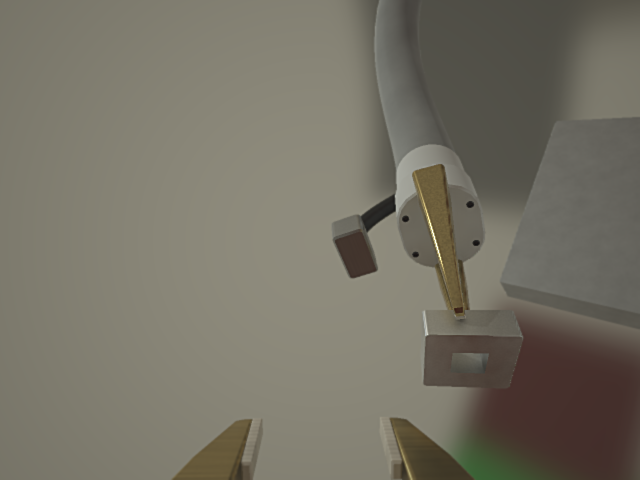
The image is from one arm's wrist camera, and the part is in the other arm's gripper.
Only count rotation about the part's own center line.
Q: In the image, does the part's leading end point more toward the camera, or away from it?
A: toward
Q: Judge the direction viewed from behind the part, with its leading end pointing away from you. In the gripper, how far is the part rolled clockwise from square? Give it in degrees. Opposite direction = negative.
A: -12
